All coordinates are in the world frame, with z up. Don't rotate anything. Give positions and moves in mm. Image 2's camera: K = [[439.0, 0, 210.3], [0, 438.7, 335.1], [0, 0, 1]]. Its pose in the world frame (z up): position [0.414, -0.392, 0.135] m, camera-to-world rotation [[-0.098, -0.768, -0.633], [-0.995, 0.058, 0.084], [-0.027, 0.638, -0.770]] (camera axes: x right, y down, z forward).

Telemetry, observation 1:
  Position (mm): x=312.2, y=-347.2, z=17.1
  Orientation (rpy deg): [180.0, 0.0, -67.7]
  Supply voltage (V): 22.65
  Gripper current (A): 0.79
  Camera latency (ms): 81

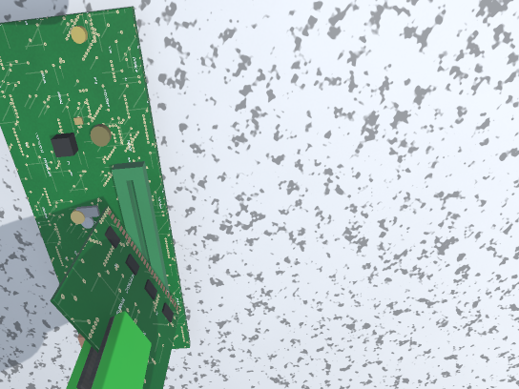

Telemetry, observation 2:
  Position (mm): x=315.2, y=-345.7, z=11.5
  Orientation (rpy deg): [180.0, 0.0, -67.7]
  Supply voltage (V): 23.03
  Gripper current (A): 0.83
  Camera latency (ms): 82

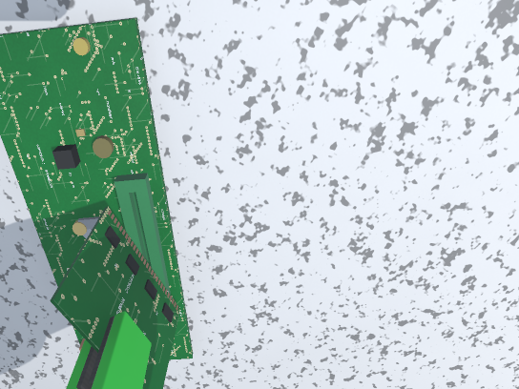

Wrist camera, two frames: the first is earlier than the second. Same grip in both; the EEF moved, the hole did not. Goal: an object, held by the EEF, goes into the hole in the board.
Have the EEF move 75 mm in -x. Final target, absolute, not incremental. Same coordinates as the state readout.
x=240.2, y=-345.7, z=11.5

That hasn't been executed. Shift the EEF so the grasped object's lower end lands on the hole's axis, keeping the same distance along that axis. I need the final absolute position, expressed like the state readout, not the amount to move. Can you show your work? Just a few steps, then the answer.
Now at x=315.2, y=-345.7, z=11.5
Move by x=1.7, y=-0.3, z=0.0
x: 315.2 + 1.7 = 316.9
y: -345.7 - 0.3 = -346.0
z: 11.5 + 0.0 = 11.5
Answer: x=316.9, y=-346.0, z=11.5

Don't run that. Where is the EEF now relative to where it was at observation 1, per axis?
x=3.0, y=1.5, z=-5.6
